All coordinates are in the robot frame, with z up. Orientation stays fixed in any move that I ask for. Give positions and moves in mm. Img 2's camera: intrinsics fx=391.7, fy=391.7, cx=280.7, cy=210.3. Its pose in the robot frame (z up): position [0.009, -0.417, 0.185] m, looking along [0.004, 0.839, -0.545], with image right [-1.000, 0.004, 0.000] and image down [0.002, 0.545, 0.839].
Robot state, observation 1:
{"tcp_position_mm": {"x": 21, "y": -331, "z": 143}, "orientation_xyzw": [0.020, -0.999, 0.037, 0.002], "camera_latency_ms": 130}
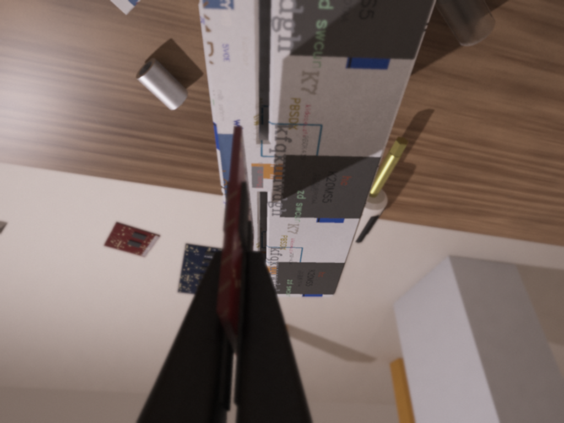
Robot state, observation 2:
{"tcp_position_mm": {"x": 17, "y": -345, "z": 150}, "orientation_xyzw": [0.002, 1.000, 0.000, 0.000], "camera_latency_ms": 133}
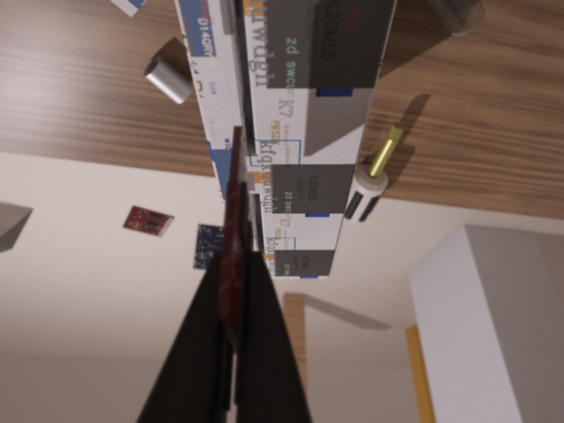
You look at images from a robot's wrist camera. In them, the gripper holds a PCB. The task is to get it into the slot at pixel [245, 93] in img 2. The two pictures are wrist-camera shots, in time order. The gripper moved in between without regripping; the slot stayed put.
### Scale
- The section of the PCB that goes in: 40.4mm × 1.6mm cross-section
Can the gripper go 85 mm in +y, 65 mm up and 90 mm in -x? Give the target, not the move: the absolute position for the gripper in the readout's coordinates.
{"x": -73, "y": -260, "z": 215}
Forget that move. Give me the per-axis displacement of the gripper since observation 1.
{"x": -4, "y": -14, "z": 7}
